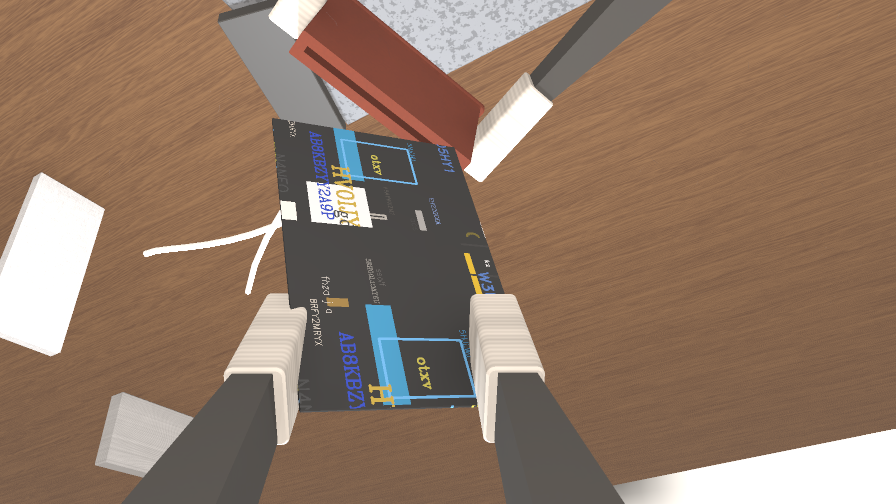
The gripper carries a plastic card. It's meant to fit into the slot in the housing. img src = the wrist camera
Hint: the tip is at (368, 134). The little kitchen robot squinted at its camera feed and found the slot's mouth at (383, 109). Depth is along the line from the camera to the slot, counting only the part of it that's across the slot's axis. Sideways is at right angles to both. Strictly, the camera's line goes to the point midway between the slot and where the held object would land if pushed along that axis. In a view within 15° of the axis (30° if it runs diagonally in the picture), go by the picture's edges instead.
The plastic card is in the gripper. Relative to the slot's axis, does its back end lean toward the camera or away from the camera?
away
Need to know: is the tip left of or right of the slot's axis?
left
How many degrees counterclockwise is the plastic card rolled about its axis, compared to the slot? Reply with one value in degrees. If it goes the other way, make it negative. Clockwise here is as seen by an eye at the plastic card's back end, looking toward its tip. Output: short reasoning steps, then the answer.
Across its tip, its midline runs from (277, 119) to (449, 147)
Matched to the slot, that would run from (287, 97) to (436, 165)
So it's rolled about 17° counterclockwise
=> 17
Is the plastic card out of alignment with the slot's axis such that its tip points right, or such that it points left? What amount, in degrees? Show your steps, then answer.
Tip at (368, 134)
50 mm back along its center line: (400, 271)
If it were straight, that would be at (321, 240)
The difference has a component of 85.5 px right
At about 4.34 px/mm, that's 85.5 / 4.34 = 19.7 mm
Its back end leans asin(19.7 / 50) = 23° that way, so its tip points left
=> left, 23°
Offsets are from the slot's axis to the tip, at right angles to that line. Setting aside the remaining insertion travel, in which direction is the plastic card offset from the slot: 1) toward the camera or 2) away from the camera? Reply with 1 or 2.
2
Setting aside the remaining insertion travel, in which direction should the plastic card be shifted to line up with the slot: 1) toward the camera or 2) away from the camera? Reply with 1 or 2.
1
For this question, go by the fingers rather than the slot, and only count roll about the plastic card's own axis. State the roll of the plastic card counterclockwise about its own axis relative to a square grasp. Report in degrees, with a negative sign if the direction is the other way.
-20
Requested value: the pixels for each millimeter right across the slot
3.4
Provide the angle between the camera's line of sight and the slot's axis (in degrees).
29°
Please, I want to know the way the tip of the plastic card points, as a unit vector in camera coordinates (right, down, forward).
[-0.22, -0.77, 0.60]
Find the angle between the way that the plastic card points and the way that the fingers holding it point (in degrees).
34°
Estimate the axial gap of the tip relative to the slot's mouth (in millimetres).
12.7 mm
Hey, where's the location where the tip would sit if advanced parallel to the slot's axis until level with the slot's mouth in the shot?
(377, 113)
